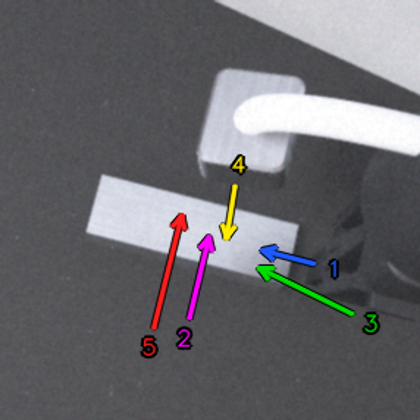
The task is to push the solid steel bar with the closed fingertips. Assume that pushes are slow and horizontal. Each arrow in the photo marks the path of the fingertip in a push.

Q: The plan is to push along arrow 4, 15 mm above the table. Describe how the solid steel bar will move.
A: It slides, and turns clockwise by about 20° (seen from above).
